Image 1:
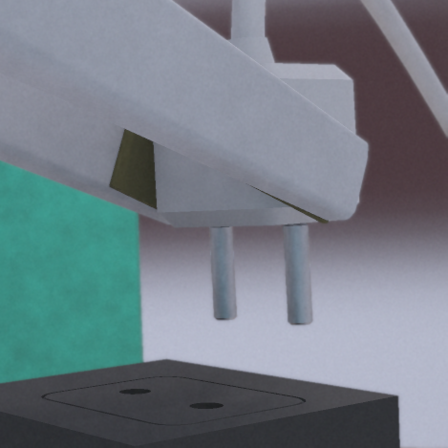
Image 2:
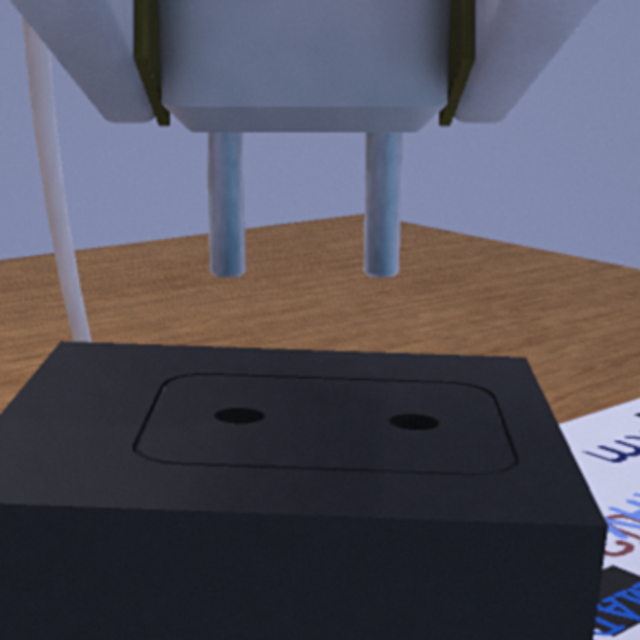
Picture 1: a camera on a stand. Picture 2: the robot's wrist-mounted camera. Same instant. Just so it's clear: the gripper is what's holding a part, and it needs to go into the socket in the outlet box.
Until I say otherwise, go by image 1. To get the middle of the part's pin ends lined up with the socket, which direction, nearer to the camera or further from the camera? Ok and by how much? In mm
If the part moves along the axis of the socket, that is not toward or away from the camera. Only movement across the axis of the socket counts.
19.1 mm nearer
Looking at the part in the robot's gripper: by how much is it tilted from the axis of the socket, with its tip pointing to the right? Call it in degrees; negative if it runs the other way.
1
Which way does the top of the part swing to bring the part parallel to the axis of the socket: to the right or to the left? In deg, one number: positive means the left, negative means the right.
-1
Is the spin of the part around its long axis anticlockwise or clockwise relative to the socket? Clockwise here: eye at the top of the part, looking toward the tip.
anticlockwise
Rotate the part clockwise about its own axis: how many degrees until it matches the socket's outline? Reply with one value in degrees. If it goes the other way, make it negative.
2
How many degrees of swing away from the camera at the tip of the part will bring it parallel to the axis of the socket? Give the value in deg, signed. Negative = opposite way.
1
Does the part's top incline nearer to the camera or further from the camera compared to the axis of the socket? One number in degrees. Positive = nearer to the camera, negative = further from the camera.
-1
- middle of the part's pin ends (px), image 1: (261, 321)
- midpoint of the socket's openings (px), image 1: (169, 398)
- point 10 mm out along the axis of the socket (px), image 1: (167, 339)
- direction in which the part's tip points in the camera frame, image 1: [0.05, 1.00, 0.01]
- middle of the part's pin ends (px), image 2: (304, 275)
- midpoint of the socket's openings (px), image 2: (326, 418)
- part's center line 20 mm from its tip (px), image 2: (304, 105)
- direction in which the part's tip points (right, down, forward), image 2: [0.00, 0.92, 0.39]
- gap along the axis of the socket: 10.3 mm
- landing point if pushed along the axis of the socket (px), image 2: (302, 355)
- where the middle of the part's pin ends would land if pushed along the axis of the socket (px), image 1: (263, 377)
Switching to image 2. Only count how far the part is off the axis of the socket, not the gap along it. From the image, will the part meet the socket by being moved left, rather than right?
No
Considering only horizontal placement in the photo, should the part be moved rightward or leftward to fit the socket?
It should be moved rightward.
